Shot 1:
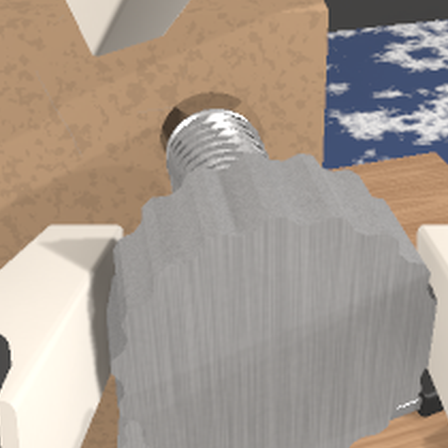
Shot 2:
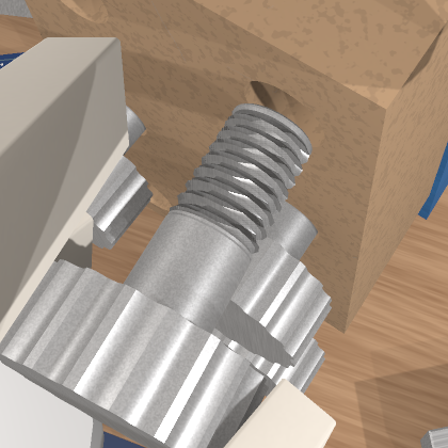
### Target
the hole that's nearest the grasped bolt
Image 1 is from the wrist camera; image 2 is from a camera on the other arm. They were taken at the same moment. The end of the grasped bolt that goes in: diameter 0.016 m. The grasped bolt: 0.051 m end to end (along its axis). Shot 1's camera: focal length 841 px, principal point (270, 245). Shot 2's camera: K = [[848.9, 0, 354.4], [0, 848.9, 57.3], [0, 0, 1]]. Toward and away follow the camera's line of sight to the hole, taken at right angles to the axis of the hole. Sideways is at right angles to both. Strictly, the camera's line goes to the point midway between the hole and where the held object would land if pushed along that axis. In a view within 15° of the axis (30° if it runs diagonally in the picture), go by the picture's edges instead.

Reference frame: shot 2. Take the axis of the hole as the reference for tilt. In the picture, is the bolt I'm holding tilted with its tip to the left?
Yes

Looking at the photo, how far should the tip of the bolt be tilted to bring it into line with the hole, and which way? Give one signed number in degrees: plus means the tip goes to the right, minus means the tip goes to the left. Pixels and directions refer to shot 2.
6.1°

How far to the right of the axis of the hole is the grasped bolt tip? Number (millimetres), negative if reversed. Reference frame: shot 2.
+0.1
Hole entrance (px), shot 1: (212, 140)
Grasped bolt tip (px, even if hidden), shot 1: (213, 151)
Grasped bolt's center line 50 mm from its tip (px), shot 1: (280, 351)
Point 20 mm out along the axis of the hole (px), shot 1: (218, 202)
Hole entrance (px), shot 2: (283, 114)
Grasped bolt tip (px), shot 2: (273, 129)
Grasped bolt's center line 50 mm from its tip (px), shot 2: (109, 406)
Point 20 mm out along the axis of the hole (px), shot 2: (214, 205)
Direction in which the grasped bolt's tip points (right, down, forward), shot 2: [0.43, -0.76, 0.50]
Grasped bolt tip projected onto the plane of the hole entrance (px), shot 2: (283, 116)
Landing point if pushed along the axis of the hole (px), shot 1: (212, 142)

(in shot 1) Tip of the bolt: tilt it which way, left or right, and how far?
6.4° to the right

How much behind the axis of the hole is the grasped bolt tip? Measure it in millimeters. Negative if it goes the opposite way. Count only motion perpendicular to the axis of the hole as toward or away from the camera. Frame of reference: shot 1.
+0.4
